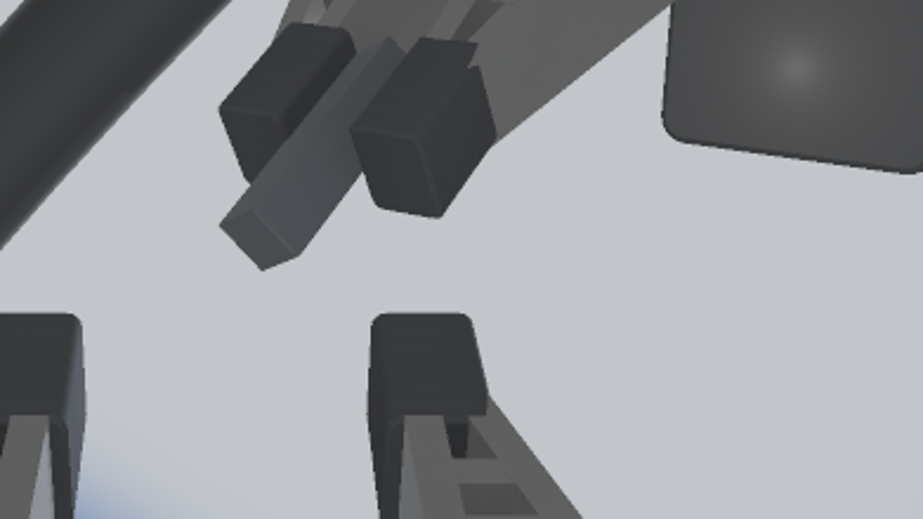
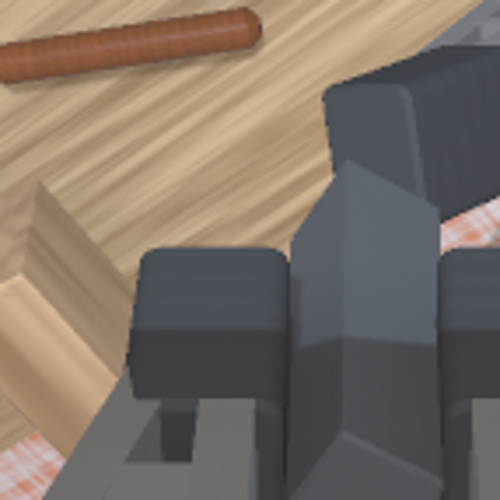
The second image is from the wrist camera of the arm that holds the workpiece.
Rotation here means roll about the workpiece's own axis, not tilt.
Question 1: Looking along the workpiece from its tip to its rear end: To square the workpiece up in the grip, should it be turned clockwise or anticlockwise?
Clockwise
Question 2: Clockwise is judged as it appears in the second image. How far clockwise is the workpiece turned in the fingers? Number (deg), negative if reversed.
31
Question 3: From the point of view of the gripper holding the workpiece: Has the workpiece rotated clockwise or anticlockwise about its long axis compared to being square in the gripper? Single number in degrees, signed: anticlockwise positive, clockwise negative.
-31
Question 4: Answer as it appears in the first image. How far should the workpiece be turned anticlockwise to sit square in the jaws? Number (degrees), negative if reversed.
-31
